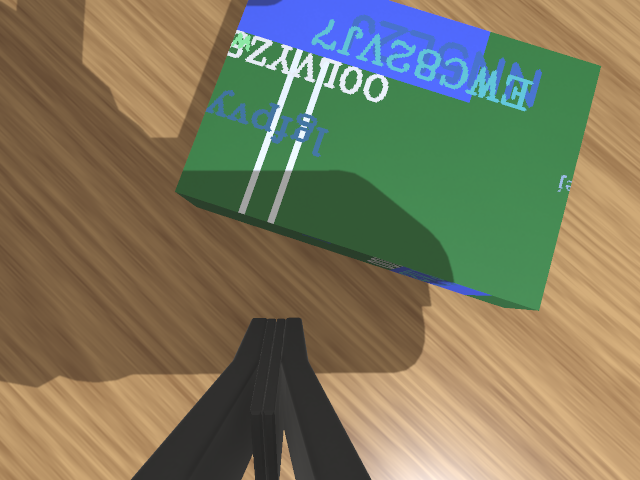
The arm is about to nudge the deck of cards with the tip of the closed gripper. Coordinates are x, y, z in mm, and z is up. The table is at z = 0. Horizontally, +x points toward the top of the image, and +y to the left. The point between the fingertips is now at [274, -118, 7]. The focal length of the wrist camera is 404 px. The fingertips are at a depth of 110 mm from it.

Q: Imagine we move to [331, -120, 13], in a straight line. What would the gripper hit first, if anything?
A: The deck of cards
